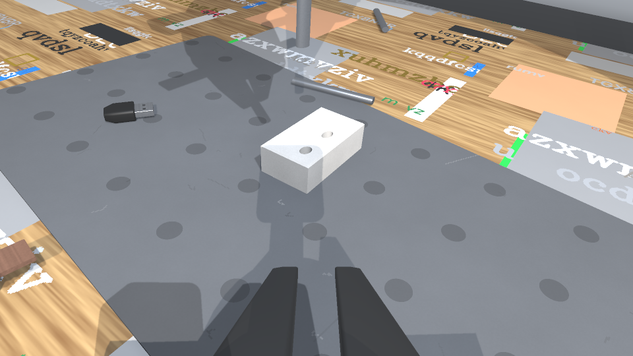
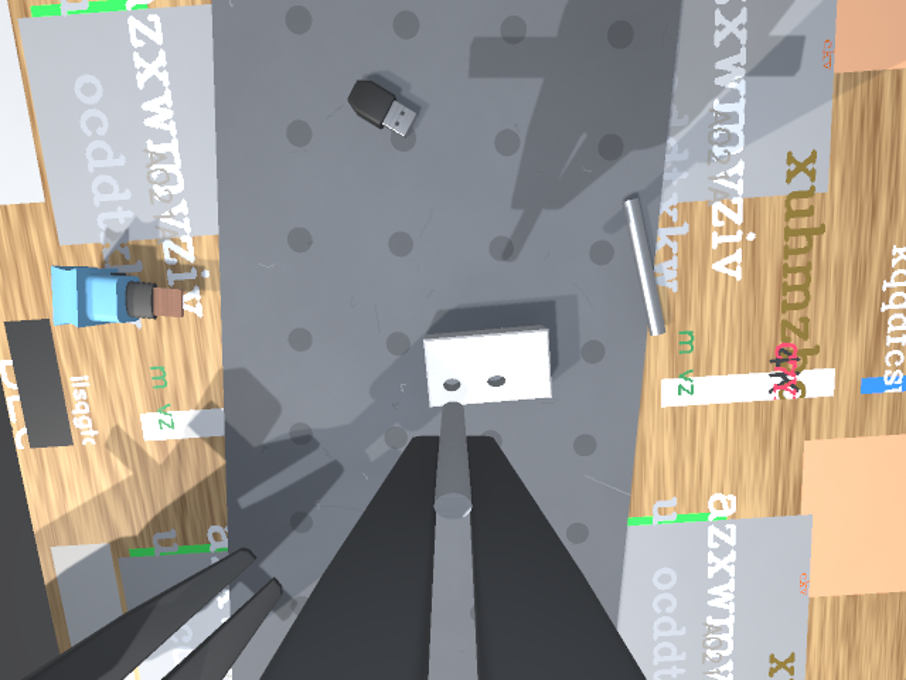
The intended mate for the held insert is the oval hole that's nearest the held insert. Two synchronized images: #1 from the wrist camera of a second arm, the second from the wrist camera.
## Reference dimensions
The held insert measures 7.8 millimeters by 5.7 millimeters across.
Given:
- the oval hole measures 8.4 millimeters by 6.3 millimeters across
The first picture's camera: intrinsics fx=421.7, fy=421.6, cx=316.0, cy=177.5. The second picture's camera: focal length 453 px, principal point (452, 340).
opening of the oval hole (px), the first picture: (305, 150)
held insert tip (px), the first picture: (302, 45)
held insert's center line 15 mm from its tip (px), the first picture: (303, 13)
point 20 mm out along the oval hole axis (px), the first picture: (307, 119)
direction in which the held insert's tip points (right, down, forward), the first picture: [-0.05, 0.79, 0.61]
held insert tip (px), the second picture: (453, 409)
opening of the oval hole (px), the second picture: (451, 384)
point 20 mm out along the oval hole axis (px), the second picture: (451, 395)
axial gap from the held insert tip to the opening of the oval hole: 58.1 mm
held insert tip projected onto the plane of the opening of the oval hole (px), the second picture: (453, 373)
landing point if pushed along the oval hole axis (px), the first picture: (299, 146)
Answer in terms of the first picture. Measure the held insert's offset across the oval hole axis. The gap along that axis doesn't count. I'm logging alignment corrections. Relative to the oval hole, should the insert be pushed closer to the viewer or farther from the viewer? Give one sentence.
It should be pushed closer to the viewer.
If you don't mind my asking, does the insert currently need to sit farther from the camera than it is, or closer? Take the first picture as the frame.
closer
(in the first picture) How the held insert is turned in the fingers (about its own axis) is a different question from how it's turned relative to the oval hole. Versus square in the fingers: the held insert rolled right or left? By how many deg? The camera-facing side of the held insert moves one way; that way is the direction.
right, 1°
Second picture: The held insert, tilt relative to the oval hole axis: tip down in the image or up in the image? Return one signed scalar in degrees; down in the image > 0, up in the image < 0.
0
